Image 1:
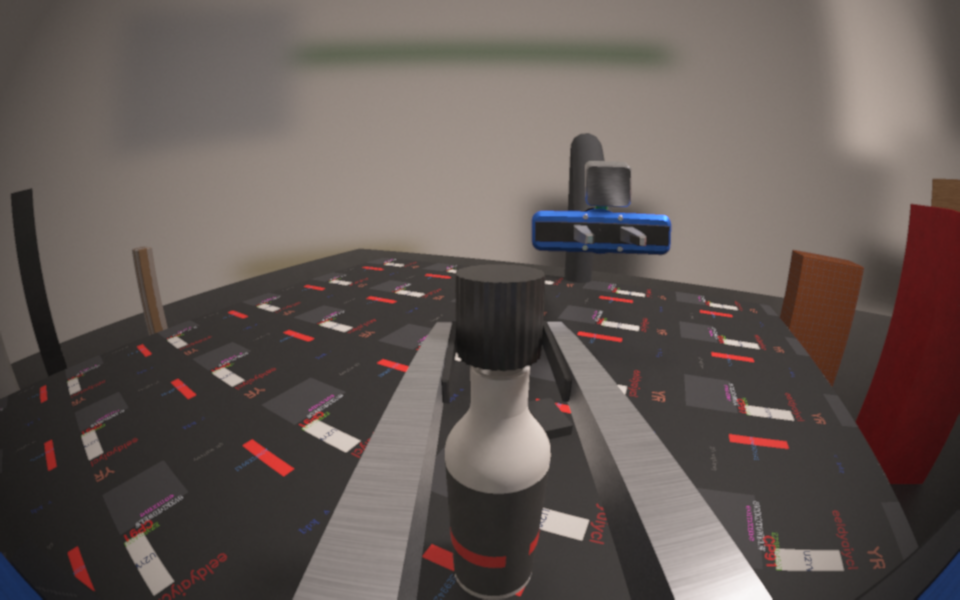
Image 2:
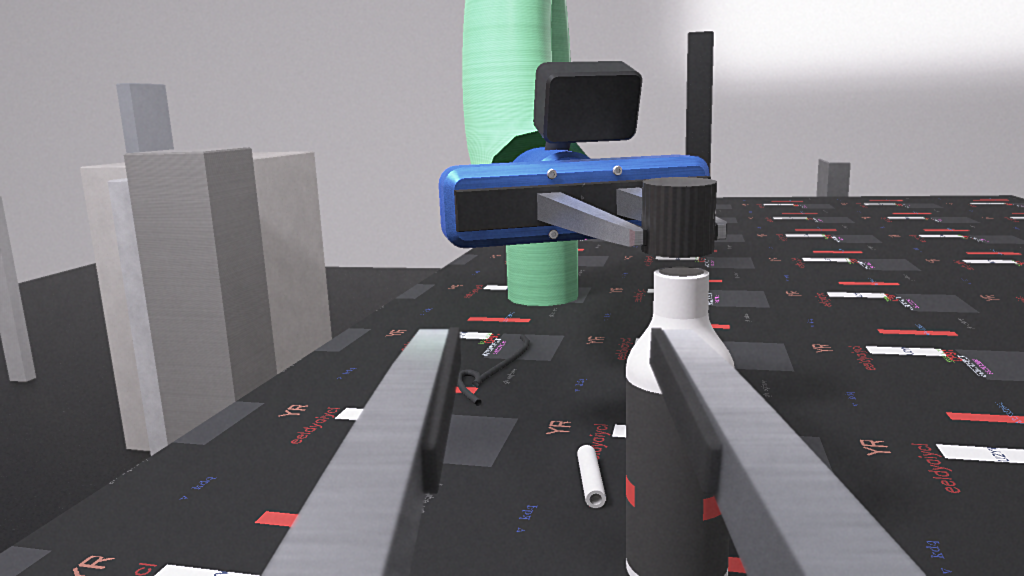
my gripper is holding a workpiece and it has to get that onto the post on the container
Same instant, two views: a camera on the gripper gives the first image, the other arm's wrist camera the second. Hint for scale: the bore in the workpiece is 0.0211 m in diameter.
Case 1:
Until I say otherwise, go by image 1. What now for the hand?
Tilt the workpiece's top 2° toward the camera, pivoting on its bottom. Shift the workpiece 0.0054 m away from the camera. Then guide it straight on.
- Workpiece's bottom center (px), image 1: [499, 352]
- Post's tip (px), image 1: [500, 364]
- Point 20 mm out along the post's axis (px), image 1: [501, 307]
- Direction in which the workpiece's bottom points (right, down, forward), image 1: [0.00, 0.96, 0.27]
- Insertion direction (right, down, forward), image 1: [0.00, 0.95, 0.30]
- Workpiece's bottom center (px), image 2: [677, 250]
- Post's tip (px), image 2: [681, 271]
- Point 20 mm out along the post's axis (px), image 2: [682, 216]
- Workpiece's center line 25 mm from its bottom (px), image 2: [679, 181]
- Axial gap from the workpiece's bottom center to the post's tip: 0.0071 m
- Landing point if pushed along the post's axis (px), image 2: [676, 268]
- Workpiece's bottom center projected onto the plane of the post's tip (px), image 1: [498, 372]
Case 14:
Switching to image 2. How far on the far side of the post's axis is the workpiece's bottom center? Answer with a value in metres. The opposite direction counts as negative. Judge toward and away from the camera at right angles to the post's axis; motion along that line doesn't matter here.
0.0051
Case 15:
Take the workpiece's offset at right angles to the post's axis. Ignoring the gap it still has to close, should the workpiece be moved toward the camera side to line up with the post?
Yes
